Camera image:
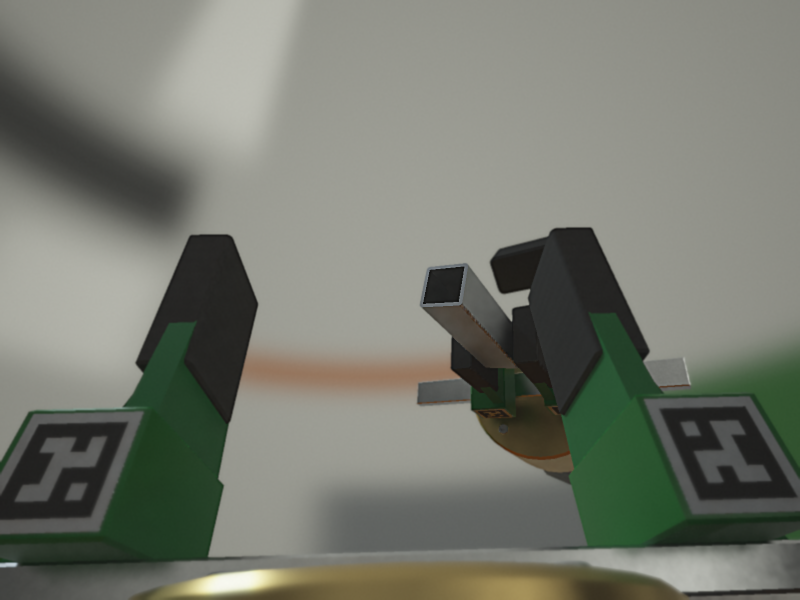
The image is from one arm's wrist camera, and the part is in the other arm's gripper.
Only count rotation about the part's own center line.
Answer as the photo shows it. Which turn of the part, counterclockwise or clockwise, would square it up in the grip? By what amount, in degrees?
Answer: counterclockwise, 8°
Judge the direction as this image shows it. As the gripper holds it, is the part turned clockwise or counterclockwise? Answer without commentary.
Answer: clockwise
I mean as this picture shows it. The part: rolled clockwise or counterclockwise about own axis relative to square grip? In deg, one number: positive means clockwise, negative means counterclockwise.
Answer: 8
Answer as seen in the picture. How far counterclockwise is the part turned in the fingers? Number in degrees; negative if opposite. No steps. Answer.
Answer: -8
